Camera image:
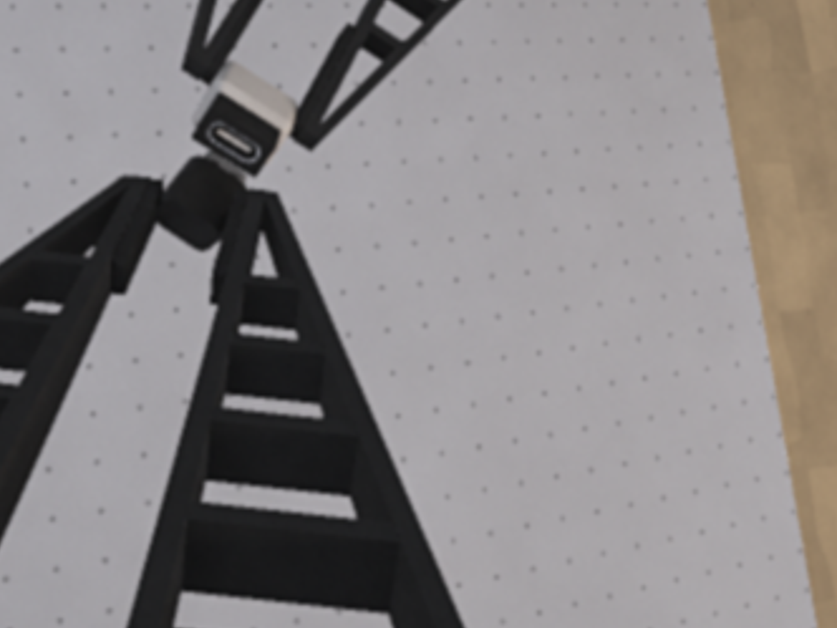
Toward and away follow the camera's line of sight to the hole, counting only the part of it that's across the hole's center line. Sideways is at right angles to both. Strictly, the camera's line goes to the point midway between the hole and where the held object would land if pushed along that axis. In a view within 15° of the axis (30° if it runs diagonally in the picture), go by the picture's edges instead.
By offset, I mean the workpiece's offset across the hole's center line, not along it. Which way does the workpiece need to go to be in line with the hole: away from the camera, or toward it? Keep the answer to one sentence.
It needs to go toward the camera.
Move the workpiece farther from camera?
No
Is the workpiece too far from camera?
Yes
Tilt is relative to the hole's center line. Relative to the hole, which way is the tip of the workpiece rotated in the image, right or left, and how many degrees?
Right, 4 degrees
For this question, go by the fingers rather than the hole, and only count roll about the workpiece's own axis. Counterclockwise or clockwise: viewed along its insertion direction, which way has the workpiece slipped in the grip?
It has slipped clockwise in the grip.
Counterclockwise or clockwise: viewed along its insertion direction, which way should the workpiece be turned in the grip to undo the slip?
It should be turned counterclockwise in the grip.
